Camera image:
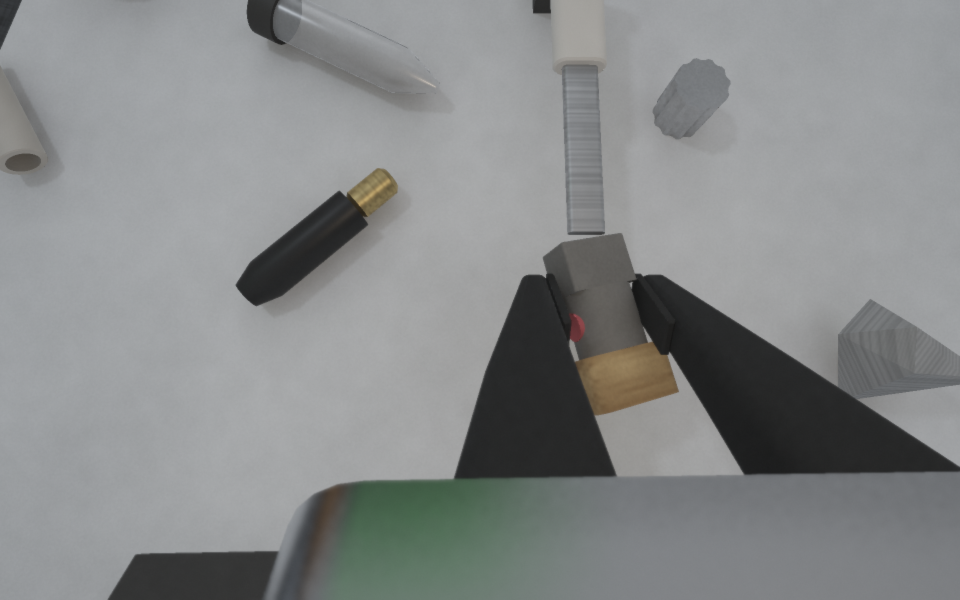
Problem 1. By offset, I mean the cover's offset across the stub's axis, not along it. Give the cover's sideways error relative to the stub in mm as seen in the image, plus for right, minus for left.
-1.3 mm
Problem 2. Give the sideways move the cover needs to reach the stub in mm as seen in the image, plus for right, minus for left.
+1.3 mm
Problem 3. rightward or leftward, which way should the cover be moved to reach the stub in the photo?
rightward
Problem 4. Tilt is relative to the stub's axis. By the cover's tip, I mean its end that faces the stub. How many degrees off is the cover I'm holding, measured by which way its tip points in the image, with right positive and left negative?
-14°
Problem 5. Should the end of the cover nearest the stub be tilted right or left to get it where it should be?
right
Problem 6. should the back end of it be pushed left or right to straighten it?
left
